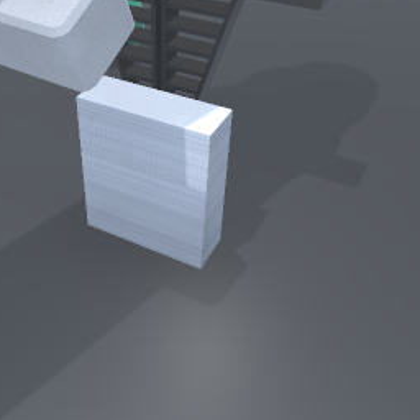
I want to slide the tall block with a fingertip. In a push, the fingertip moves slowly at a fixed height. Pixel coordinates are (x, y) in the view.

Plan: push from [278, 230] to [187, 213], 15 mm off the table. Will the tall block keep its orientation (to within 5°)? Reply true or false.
true
